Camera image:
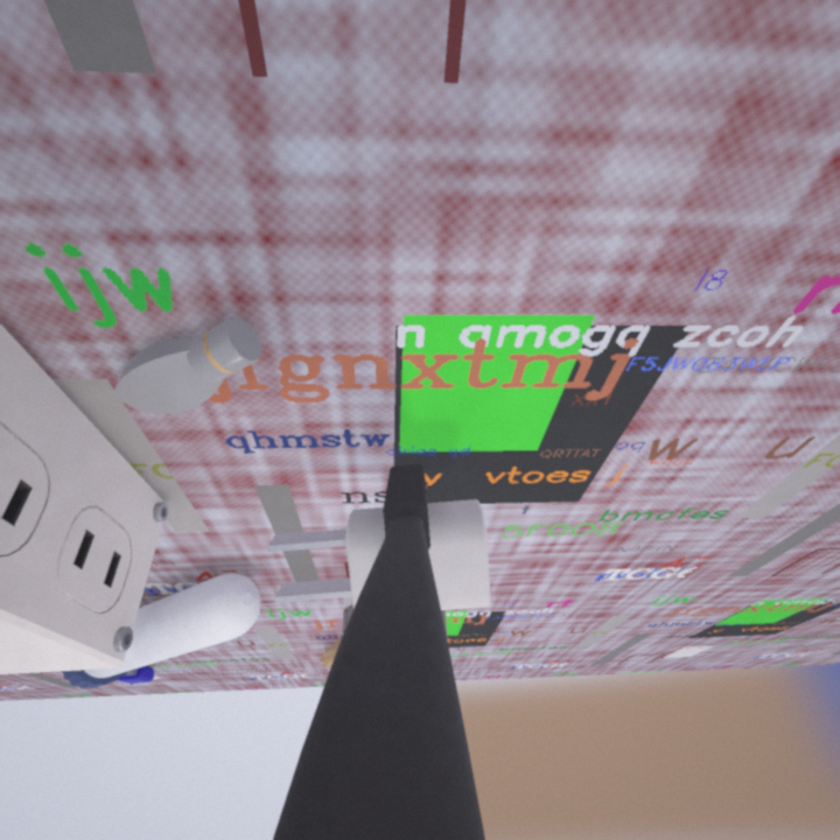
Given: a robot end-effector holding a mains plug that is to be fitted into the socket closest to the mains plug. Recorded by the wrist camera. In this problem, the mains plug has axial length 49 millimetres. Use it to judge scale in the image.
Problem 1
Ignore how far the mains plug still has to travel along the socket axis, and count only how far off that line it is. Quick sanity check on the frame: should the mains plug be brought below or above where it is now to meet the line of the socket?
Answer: Above

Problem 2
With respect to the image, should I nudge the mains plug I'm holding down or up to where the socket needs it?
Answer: up

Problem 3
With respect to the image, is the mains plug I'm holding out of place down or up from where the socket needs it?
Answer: down

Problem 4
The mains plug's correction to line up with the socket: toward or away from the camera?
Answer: Away
